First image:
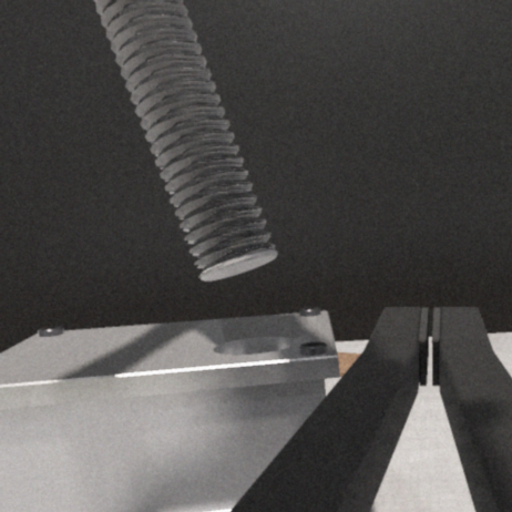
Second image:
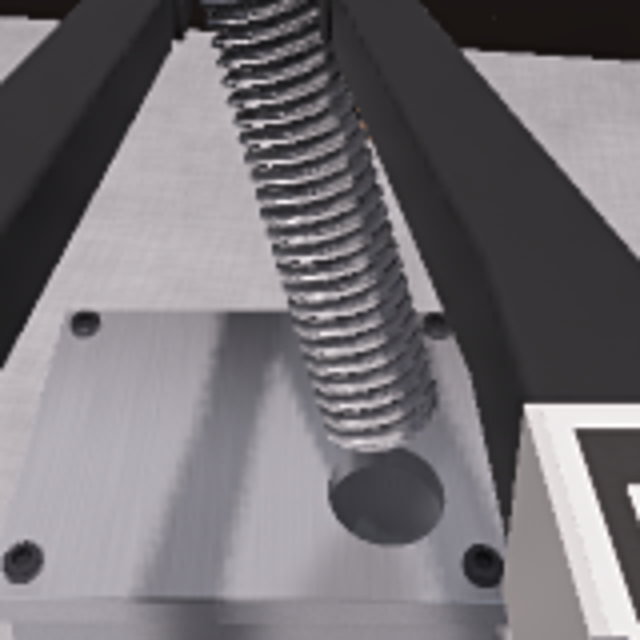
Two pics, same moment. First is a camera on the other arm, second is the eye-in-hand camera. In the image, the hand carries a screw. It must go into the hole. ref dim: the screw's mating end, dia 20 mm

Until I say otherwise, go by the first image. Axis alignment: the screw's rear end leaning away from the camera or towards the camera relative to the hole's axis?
Away
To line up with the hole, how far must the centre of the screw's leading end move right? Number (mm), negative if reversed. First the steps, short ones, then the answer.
Tip at (240, 268), hole at (255, 345)
Gap along the axis ≈ 19.7 mm
Pushed straight in, it lands at (248, 347)
Its miss has a component of 6.7 px left
Scale that way ≈ 4.14 px/mm
Offset = 6.7 / 4.14 = 1.6 mm
=> 1.6
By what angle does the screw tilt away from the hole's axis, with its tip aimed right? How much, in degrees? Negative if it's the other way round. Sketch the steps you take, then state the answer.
Tip at (240, 268)
50 mm back along its center line: (166, 72)
If it were straight, that would be at (218, 52)
The difference has a component of 56.2 px left
At about 4.48 px/mm, that's 56.2 / 4.48 = 12.5 mm
Its rear end leans asin(12.5 / 50) = 14° that way, so its tip points right
=> 14
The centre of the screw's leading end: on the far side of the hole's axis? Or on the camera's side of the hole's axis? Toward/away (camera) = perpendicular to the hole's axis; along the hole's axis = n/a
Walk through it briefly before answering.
The first image: tip at (240, 268), hole at (255, 345)
The second image: tip at (382, 413), hole at (385, 492)
Let g be the gap along the axis, d the offset away from the first image's camera, and s the offset to the right in the first image
s ≈ -1.6 mm
In the first image it looks 19.1 mm out along the axis: 0.98 g + 0.2 d = 19.1
In the second image it looks 11.4 mm out along the axis: 0.64 g + 0.75 d + 0.17 s = 11.4
Solving: g = 19.8 mm, d = -1.3 mm
=> Camera's side
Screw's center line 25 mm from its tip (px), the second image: (343, 278)
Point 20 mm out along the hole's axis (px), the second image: (390, 405)
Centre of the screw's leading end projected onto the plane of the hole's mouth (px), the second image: (378, 500)
